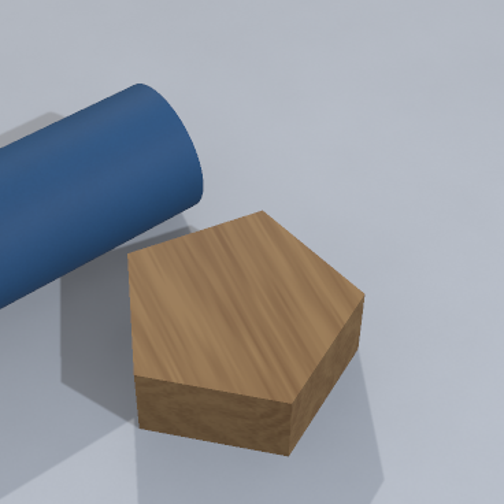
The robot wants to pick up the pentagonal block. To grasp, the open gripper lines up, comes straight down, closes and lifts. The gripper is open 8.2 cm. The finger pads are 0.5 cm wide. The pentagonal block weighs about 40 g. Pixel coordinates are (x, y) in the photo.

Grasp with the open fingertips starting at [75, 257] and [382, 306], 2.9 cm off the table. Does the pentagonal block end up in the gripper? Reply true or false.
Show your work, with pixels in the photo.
Way in: clear.
Between the pads: nothing. They close 0.4 cm short of it.
Answer: false
